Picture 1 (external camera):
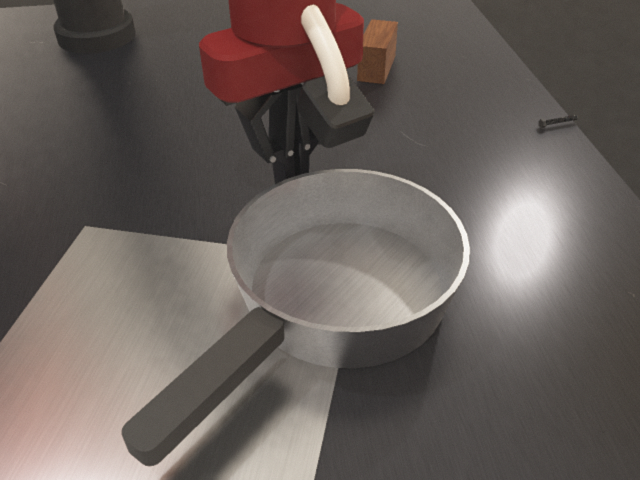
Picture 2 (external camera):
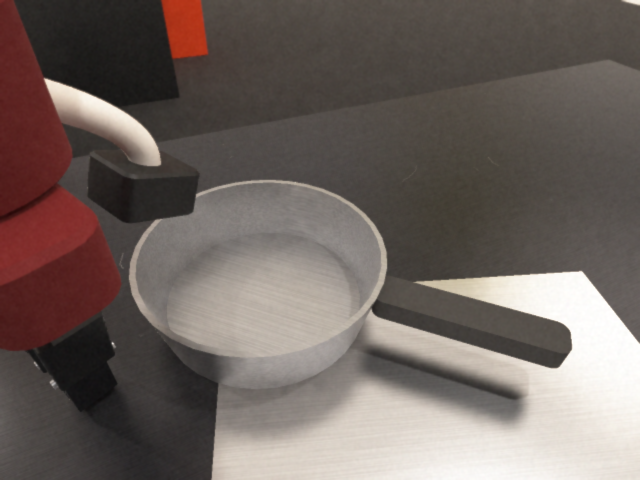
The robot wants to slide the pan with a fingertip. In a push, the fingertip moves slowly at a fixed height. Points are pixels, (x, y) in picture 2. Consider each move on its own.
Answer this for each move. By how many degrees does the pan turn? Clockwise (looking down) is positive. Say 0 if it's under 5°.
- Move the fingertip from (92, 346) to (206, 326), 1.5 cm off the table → -15
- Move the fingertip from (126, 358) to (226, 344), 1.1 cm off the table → -18
